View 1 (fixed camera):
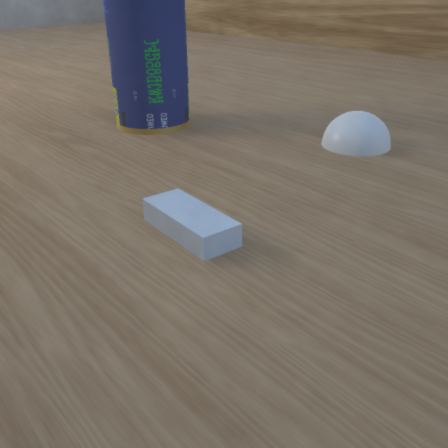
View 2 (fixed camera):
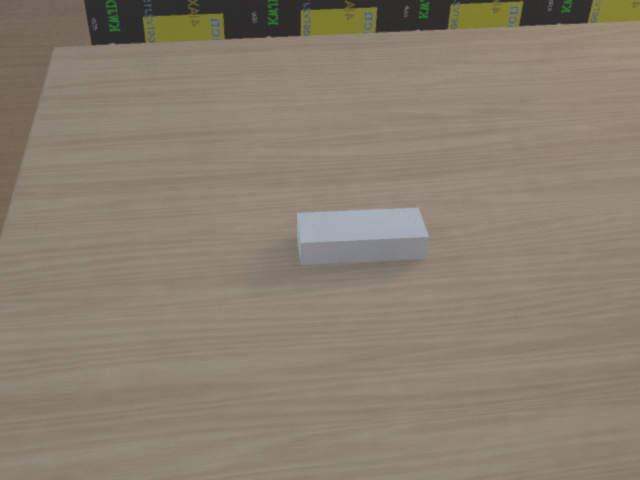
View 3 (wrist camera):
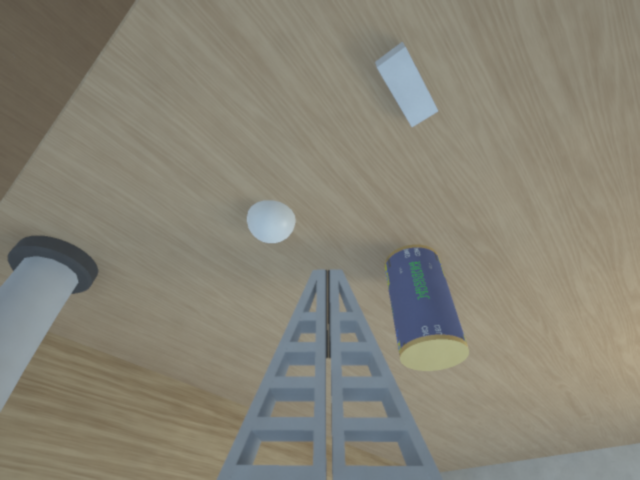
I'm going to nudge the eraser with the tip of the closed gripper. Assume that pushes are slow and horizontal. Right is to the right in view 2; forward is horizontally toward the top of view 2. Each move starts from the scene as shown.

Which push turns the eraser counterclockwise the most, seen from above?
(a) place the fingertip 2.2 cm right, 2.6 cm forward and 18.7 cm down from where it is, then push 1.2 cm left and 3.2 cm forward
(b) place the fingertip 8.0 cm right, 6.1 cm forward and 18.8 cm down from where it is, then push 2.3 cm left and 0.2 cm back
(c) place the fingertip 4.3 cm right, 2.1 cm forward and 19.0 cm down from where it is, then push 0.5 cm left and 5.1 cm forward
(c)

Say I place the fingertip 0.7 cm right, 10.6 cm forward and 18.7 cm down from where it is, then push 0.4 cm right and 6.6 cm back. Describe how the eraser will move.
It slides, and turns counterclockwise by about 45° (seen from above).

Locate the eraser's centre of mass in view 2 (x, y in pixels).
(360, 235)

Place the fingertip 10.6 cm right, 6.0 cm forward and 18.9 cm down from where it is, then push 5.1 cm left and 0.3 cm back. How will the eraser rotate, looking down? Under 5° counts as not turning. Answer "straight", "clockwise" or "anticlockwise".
straight

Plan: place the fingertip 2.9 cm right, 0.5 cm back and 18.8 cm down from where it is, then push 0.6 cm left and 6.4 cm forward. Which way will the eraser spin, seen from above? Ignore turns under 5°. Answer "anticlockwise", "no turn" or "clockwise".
clockwise

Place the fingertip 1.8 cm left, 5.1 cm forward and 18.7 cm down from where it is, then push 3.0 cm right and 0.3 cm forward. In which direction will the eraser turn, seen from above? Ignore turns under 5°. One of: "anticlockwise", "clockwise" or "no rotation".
no rotation
